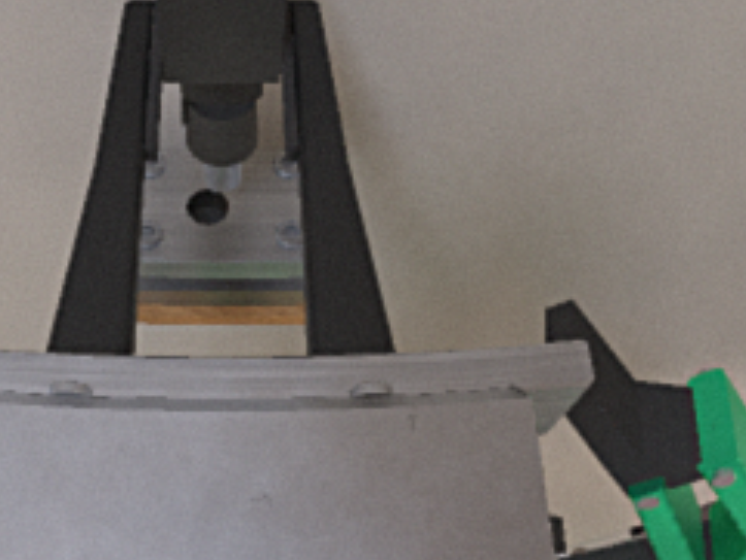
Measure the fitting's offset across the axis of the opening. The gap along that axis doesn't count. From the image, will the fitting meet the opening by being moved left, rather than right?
Yes
